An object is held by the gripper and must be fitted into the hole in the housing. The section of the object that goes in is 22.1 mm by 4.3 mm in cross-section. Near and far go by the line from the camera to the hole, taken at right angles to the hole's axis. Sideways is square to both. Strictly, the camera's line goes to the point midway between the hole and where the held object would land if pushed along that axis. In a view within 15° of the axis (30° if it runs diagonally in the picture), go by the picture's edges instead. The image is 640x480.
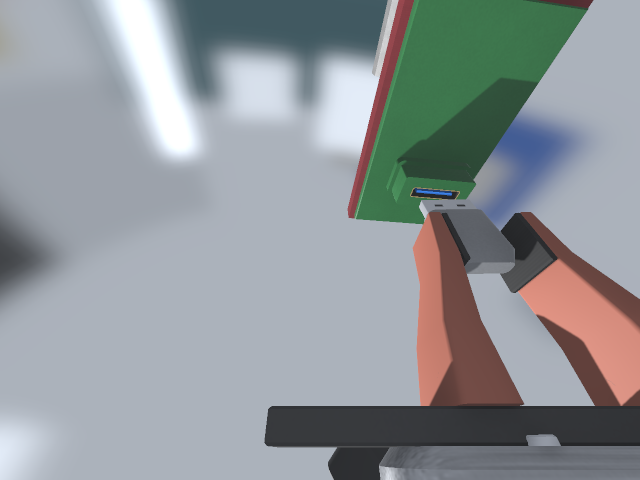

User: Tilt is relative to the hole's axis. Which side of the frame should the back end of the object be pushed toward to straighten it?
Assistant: Left
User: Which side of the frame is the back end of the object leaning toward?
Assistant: Right
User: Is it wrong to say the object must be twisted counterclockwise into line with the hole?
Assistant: Yes
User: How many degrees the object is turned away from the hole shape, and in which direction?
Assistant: 6° counterclockwise
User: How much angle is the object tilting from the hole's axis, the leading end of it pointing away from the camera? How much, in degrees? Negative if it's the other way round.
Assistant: 3
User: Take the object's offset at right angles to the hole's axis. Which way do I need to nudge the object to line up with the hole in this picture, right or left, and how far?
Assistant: Left, 1.4 mm
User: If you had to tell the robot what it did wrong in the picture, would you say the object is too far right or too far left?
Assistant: I'd say it's too far right.
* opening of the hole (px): (434, 194)
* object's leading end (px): (443, 203)
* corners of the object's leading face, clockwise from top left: (421, 199), (469, 199), (465, 206), (418, 207)
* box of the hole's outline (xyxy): [410, 187, 459, 199]
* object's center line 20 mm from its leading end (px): (463, 232)
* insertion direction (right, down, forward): [0.00, -0.74, 0.67]
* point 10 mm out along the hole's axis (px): (442, 207)
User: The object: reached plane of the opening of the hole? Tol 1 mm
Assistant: no
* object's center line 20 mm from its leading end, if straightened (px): (461, 234)
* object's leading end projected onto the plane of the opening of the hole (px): (438, 193)
